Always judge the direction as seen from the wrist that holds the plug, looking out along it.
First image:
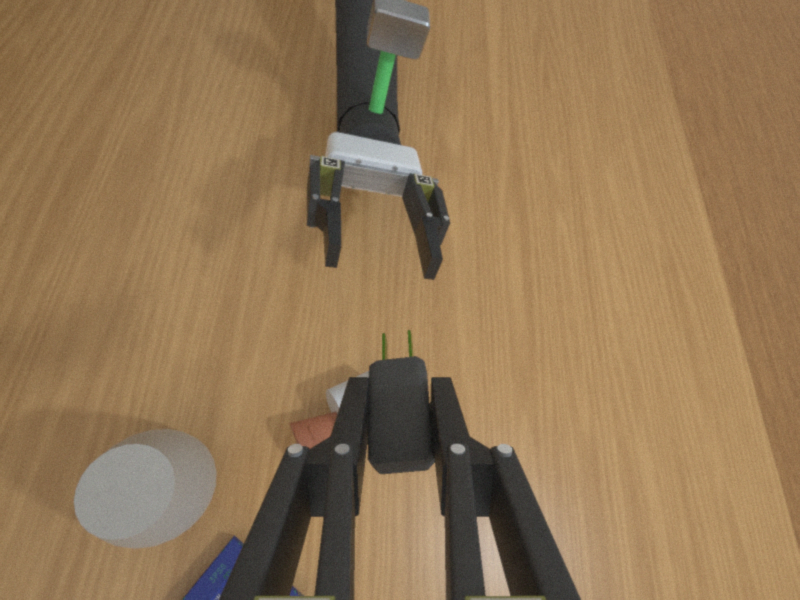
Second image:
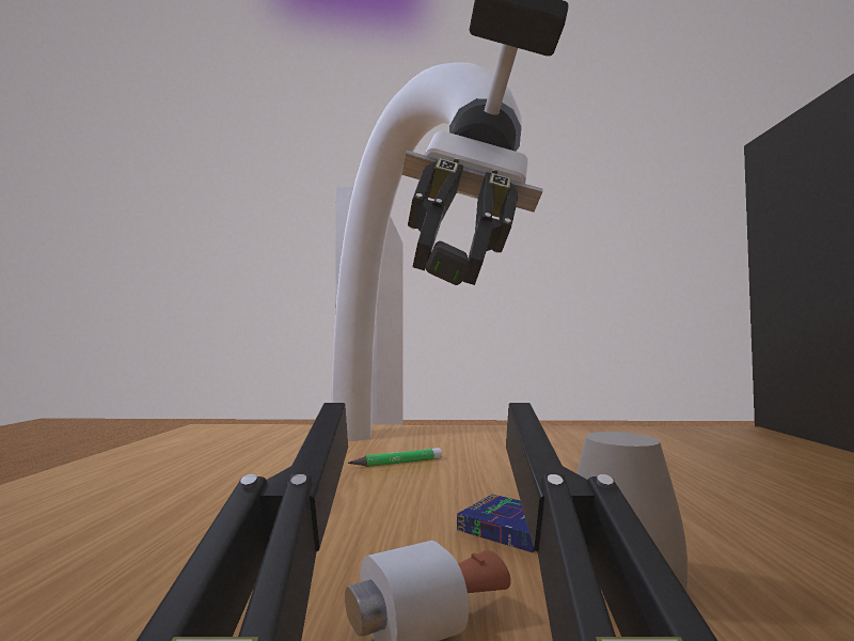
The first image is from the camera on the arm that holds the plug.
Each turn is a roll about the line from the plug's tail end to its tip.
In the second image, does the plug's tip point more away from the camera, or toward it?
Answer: toward
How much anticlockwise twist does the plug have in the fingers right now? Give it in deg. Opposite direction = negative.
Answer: 9
